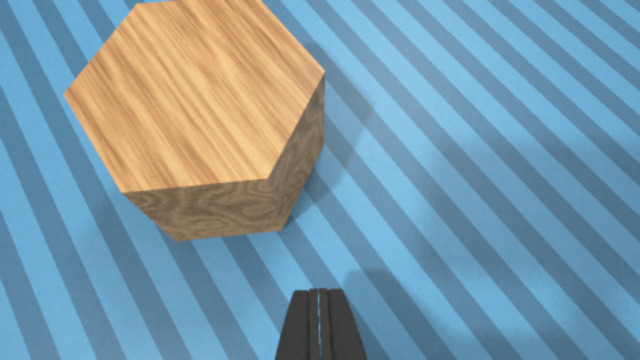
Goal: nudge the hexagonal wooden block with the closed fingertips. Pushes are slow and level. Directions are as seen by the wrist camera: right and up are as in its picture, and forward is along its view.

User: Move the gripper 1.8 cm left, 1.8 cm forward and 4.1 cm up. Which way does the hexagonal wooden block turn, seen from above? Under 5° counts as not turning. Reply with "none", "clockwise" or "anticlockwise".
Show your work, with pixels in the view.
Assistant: The push goes from (318, 312) to (256, 154).
In the view, it goes mostly up.
The center of mass is at (213, 123). Projected to the push's height, it's at (208, 112).
The push's line passes right of the center of mass.
Pushing up, right of the center of mass, turns it counterclockwise.
Answer: anticlockwise
